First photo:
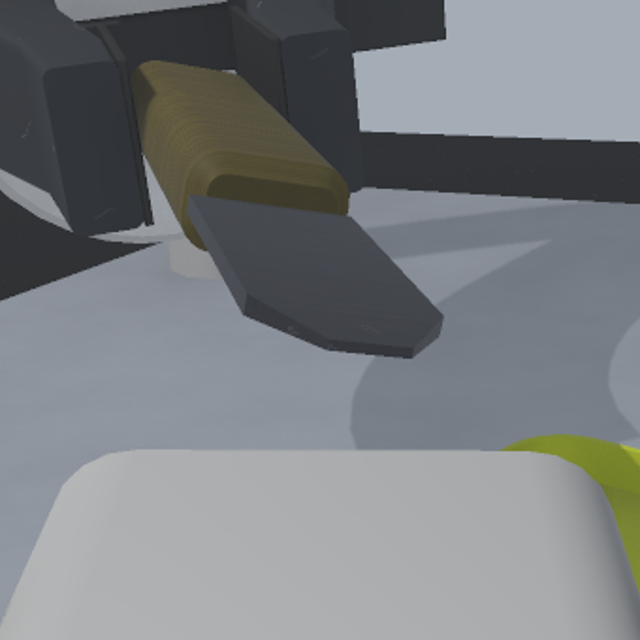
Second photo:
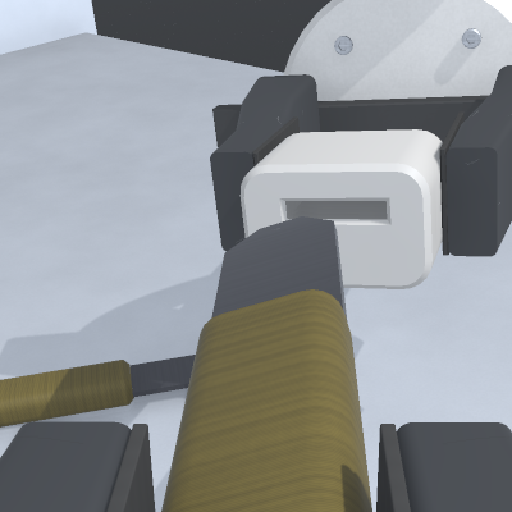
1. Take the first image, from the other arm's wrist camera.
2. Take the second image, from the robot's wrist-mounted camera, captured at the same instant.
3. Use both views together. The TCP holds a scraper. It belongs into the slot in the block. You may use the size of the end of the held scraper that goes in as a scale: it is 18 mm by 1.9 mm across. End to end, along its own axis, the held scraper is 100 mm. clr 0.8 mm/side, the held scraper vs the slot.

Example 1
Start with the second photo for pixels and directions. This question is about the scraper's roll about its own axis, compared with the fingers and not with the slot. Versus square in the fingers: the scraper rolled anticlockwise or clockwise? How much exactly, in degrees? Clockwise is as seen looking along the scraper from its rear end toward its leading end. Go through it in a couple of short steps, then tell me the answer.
Across its leading end, its midline runs from (260, 231) to (302, 218)
Square in the fingers, that would run from (259, 225) to (303, 225)
So it's rolled about 17° anticlockwise
Answer: Anticlockwise, 17°
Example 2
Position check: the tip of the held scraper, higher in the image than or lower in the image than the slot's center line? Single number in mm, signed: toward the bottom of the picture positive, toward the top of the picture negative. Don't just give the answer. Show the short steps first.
Leading end at (281, 225), slot at (334, 211)
Gap along the axis ≈ 23.2 mm
Pushed straight in, it lands at (317, 182)
Its miss has a component of 27.0 px toward the top of the picture
Scale that way ≈ 5.06 px/mm
Offset = 27.0 / 5.06 = 5.3 mm
Answer: -5.3
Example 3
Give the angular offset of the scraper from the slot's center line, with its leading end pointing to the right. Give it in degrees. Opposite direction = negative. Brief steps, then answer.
Leading end at (281, 225)
50 mm back along its center line: (274, 373)
If it were straight, that would be at (157, 370)
The difference has a component of 112.4 px to the right
At about 8.18 px/mm, that's 112.4 / 8.18 = 13.7 mm
Its rear end leans asin(13.7 / 50) = 16° that way, so its leading end points to the left
Answer: -16
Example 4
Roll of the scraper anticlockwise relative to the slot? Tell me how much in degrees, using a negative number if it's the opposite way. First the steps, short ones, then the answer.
Across its leading end, its midline runs from (260, 231) to (302, 218)
Matched to the slot, that would run from (259, 227) to (303, 223)
So it's rolled about 12° anticlockwise
Answer: 12
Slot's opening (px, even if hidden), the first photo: (326, 560)
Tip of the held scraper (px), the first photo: (371, 349)
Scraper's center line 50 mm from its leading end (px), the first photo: (252, 190)
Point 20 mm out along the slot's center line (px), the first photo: (335, 429)
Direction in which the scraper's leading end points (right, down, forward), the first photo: [0.29, 0.40, -0.87]
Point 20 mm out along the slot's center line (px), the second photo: (306, 250)
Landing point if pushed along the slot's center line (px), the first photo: (369, 486)
